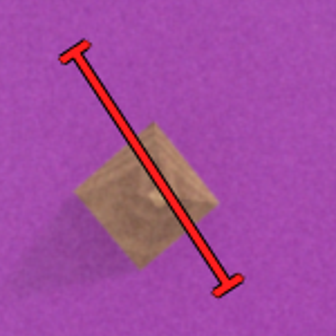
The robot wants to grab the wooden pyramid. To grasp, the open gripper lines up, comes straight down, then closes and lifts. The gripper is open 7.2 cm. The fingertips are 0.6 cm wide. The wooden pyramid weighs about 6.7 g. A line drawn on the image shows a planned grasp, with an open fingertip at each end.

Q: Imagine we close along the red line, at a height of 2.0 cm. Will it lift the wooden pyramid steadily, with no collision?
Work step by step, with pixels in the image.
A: Open fingertips: (74, 51) and (228, 285)
Way in: clear.
The fingers overlap it by 1.2 cm from their tips.
Width at the pads: 1.4 cm
Once gripped, the pads press on it about 25° from head-on.
Weight: about 6.7 g
Center of mass: (150, 197), 0.3 cm horizontally from the middle of where it's gripped
The pads can hold that.
Answer: Yes
